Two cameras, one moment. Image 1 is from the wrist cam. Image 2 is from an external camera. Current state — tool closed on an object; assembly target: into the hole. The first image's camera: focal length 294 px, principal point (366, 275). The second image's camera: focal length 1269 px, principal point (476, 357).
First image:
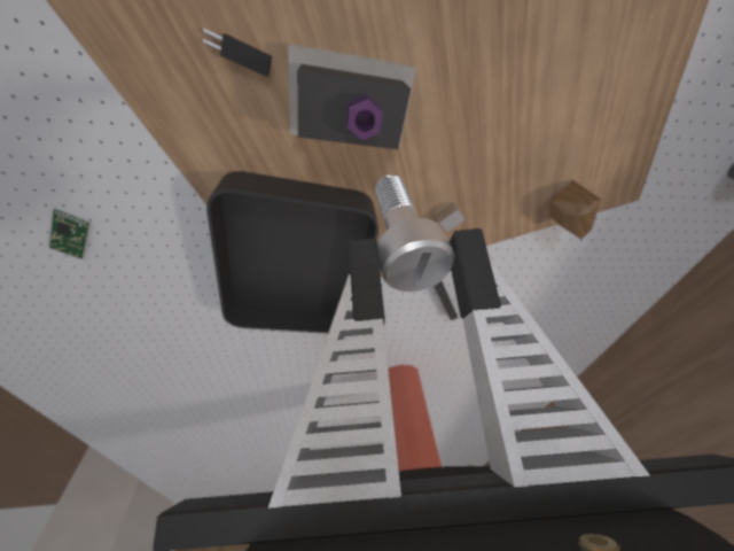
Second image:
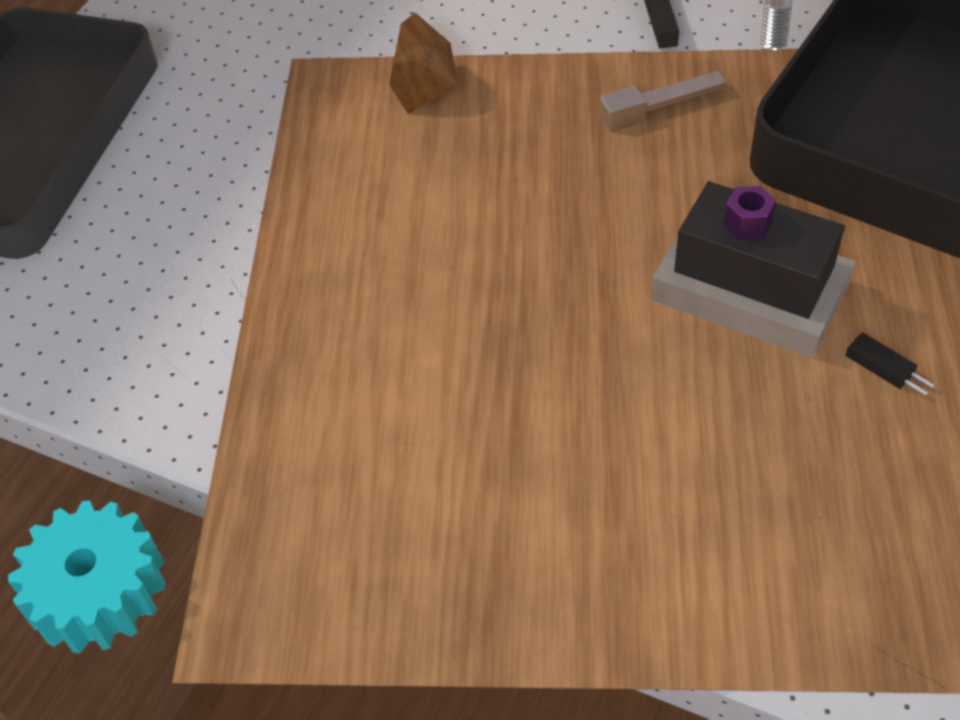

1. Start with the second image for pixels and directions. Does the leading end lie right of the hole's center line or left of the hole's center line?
Left

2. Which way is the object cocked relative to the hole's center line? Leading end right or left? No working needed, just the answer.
Right

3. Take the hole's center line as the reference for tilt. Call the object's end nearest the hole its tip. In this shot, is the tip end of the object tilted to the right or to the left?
It's tilted to the right.

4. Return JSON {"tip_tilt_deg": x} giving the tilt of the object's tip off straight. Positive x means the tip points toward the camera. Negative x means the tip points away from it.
{"tip_tilt_deg": 7}
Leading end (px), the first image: (389, 187)
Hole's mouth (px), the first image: (365, 121)
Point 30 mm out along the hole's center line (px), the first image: (370, 138)
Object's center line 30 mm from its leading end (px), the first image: (411, 248)
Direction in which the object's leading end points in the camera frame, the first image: [-0.15, -0.75, 0.65]
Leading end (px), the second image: (774, 43)
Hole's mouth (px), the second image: (751, 201)
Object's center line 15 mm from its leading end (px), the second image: (778, 6)
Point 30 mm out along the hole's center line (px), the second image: (760, 148)
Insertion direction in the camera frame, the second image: [0.06, 0.61, 0.79]
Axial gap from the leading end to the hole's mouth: 81.8 mm
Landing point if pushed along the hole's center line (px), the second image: (748, 200)
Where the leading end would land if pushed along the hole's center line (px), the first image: (367, 120)

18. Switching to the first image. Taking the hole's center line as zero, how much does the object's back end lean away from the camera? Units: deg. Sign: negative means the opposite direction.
+8

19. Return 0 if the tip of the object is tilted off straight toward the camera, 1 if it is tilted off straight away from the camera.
0
